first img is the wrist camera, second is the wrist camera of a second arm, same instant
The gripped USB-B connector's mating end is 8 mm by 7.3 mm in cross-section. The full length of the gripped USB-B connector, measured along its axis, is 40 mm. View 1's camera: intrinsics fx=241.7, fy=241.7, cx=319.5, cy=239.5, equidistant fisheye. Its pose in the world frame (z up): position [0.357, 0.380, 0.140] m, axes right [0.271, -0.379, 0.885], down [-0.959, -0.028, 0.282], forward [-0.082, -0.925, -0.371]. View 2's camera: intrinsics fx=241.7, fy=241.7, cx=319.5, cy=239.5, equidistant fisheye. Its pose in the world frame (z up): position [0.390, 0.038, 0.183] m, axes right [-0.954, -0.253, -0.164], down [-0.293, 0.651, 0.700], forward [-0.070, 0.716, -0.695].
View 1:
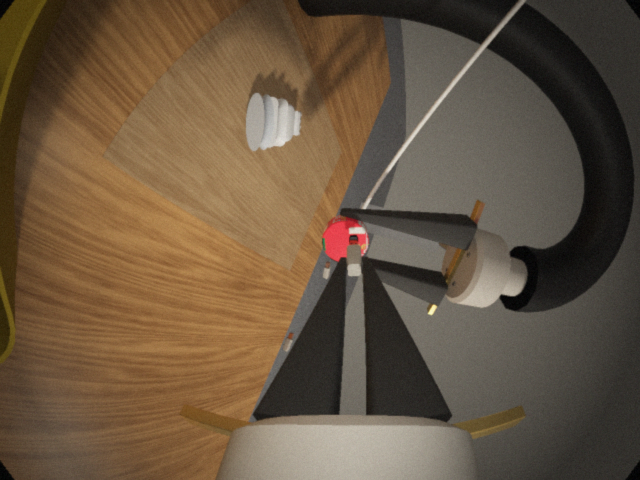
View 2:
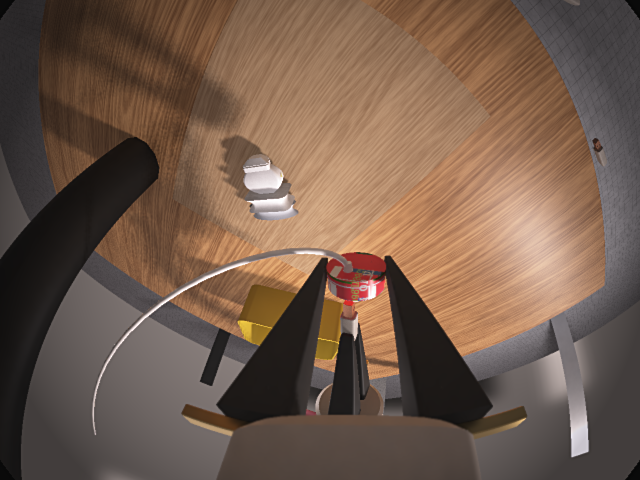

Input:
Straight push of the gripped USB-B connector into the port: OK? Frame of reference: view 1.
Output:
Yes. It's lined up and straight, so slide it straight in.

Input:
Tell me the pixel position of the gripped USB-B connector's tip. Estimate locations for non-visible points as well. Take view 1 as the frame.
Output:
(353, 244)

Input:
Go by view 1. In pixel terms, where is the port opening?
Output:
(353, 238)

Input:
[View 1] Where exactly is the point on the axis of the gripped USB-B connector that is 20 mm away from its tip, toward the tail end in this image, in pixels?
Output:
(354, 256)

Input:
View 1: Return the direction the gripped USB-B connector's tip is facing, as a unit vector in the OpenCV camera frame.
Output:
[0.11, -0.43, 0.89]

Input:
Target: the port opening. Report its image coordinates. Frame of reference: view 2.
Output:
(348, 289)

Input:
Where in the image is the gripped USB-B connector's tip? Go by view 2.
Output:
(348, 302)

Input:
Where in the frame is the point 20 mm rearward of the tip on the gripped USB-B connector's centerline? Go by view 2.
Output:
(349, 321)

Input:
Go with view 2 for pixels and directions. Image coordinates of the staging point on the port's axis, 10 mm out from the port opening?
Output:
(348, 300)

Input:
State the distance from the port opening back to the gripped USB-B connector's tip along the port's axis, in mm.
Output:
11.2

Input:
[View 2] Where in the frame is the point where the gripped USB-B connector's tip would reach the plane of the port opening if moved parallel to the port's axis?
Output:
(348, 289)

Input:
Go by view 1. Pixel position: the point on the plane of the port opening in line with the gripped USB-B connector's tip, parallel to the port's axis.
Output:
(353, 238)
